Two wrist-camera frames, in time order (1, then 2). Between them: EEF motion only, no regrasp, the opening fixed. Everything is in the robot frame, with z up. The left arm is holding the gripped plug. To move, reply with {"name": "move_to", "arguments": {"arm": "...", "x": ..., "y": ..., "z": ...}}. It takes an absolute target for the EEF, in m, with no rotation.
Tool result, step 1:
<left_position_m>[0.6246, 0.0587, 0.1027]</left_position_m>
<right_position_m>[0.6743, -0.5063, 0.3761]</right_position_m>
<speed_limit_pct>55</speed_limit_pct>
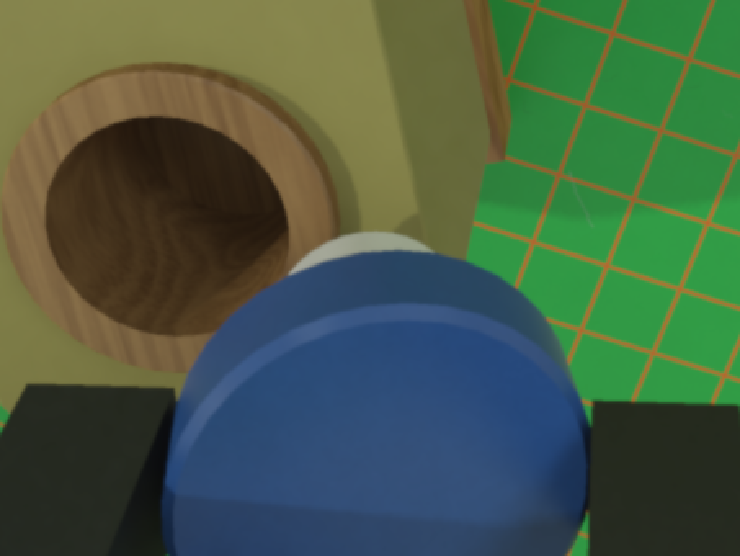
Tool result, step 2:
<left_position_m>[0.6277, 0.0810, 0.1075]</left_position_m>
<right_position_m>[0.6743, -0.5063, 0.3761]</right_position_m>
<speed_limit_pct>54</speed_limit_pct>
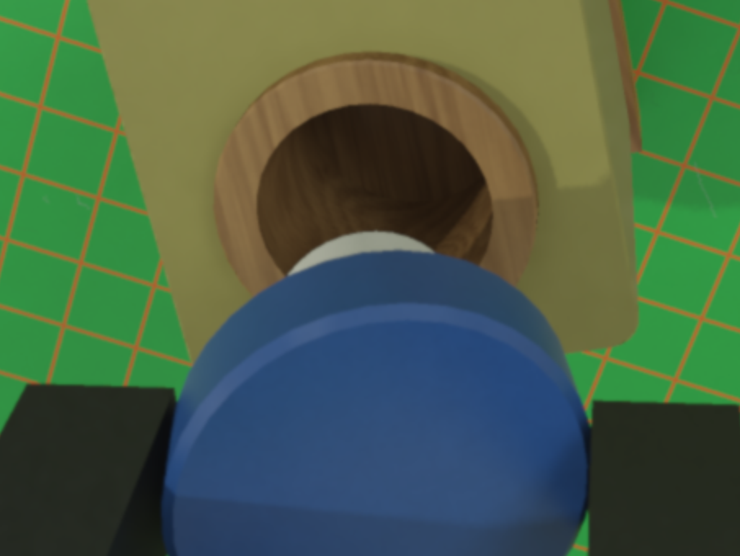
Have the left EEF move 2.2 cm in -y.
{"name": "move_to", "arguments": {"arm": "left", "x": 0.6277, "y": 0.0590, "z": 0.1075}}

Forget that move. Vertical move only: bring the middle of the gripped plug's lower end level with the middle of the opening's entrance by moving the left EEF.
{"name": "move_to", "arguments": {"arm": "left", "x": 0.6277, "y": 0.0810, "z": 0.0981}}

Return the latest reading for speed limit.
54%
